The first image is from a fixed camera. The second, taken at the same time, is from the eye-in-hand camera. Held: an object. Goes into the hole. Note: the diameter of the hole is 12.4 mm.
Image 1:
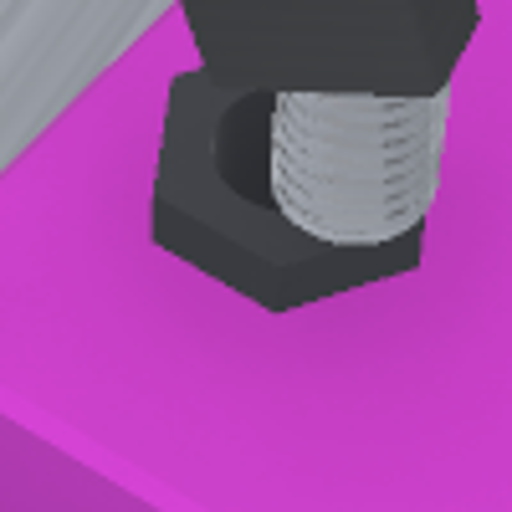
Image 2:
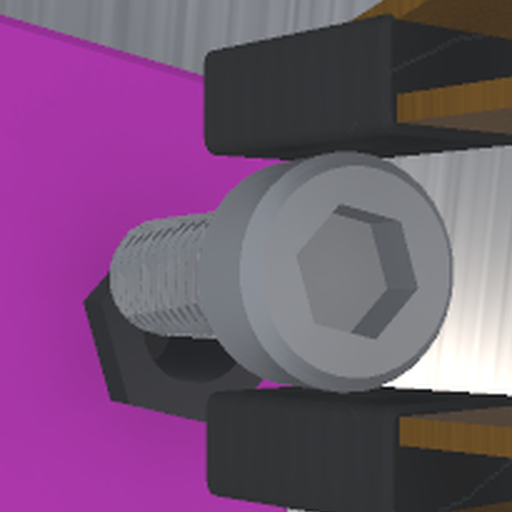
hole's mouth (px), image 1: (296, 147)
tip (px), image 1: (353, 184)
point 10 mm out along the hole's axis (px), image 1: (305, 51)
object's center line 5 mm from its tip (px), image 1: (358, 136)
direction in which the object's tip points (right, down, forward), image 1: [0.05, 0.50, 0.87]
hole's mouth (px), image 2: (196, 326)
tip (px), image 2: (160, 277)
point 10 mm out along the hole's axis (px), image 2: (241, 328)
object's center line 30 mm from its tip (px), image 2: (317, 273)
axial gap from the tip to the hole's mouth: 4 mm
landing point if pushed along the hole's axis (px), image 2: (142, 277)
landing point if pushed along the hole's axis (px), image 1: (349, 224)

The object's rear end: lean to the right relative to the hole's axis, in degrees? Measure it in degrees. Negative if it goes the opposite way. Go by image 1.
0.0

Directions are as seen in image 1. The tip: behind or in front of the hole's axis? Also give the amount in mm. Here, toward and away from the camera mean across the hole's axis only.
in front, 7 mm

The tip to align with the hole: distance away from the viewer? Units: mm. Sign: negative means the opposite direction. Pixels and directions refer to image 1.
7

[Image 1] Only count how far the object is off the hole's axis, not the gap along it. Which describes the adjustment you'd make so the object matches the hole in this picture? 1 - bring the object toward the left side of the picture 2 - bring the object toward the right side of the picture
1

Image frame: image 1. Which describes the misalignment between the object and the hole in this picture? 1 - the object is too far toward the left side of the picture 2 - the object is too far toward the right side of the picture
2

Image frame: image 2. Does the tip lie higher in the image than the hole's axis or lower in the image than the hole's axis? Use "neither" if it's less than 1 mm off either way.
higher

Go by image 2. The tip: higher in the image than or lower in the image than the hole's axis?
higher
